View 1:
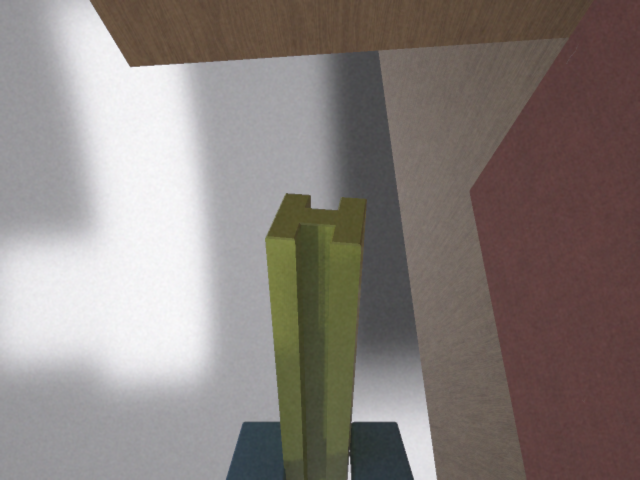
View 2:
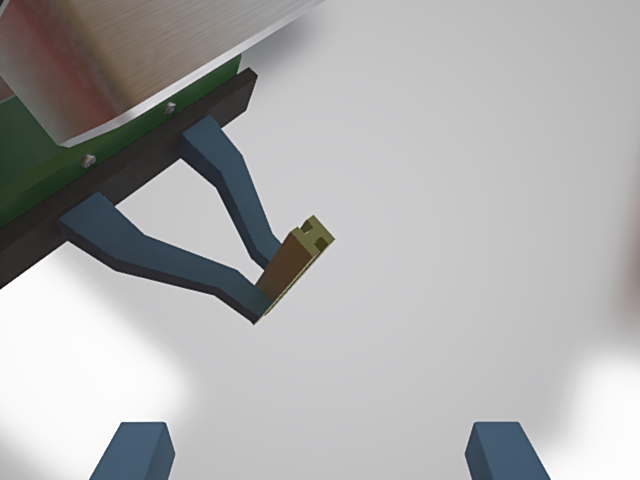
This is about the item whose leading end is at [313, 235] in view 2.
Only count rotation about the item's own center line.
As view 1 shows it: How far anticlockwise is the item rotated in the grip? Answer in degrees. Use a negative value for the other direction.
-8

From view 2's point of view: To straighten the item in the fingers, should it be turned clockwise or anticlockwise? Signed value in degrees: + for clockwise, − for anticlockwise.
-8

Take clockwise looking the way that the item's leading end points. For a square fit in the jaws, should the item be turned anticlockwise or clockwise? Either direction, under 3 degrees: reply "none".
Clockwise
